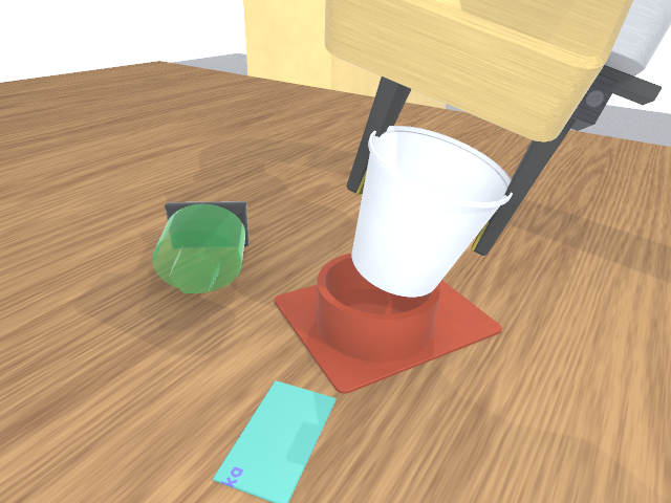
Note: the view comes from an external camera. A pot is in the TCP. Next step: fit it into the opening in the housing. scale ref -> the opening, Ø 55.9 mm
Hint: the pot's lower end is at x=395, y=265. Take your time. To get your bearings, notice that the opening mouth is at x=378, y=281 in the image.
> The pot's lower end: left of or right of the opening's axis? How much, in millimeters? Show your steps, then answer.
Bottom at x=395, y=265, opening at x=378, y=281
Gap along the axis ≈ 11.8 mm
Pushed straight in, it lands at x=392, y=284
Its miss has a component of 14.7 px right
Scale that way ≈ 1.93 px/mm
Offset = 14.7 / 1.93 = 7.6 mm
So: right, 7.6 mm
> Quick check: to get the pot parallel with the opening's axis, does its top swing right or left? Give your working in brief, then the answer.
Bottom at x=395, y=265
50 mm back along its center line: x=432, y=180
If it were straight, that would be at x=405, y=171
The difference has a component of 28.3 px right
At about 2.25 px/mm, that's 28.3 / 2.25 = 12.6 mm
Its top leans asin(12.6 / 50) = 15° that way, so its bottom points left
So: left
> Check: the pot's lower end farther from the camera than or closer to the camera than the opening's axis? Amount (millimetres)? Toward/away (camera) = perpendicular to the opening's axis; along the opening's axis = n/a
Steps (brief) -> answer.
Bottom at x=395, y=265, opening at x=378, y=281
Gap along the axis ≈ 11.8 mm
Pushed straight in, it lands at x=392, y=284
Its miss has a component of 1.6 px closer to the camera
Scale that way ≈ 1.06 px/mm
Offset = 1.6 / 1.06 = 1.5 mm
So: closer, 1.5 mm
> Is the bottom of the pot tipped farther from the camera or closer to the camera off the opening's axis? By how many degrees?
farther, 5°
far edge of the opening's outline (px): x=381, y=254
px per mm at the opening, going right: 1.9
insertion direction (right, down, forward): [-0.03, 0.86, 0.50]
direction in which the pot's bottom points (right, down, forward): [-0.26, 0.77, 0.58]
